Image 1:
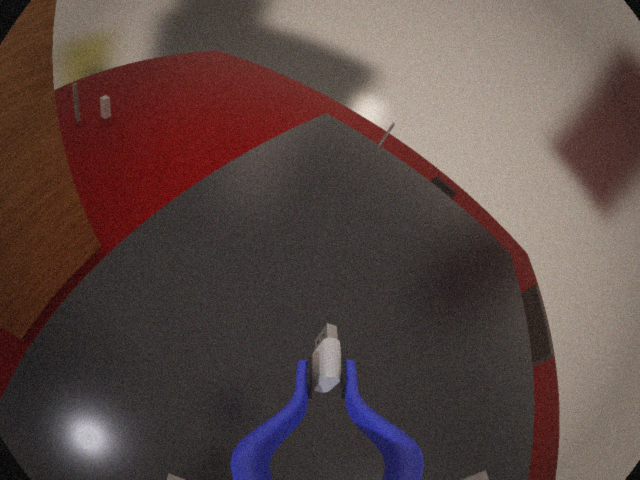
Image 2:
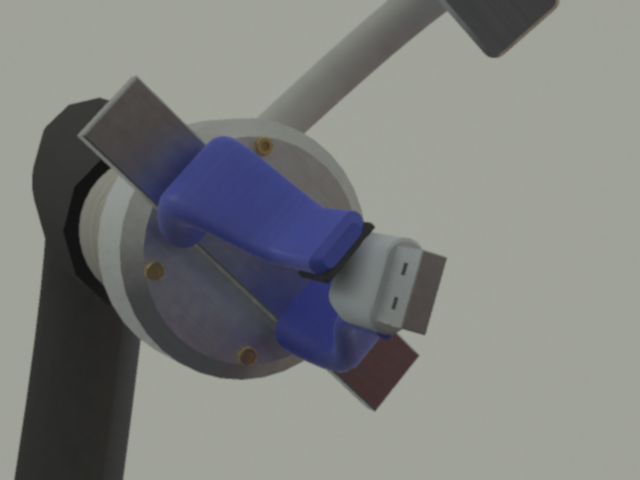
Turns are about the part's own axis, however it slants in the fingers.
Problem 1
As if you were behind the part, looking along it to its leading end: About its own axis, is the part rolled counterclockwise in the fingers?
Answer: No

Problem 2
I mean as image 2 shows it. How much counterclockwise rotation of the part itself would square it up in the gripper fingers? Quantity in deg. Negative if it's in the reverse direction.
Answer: -26

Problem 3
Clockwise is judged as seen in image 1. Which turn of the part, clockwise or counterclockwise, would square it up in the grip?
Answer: Counterclockwise

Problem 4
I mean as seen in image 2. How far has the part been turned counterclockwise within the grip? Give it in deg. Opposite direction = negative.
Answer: +26
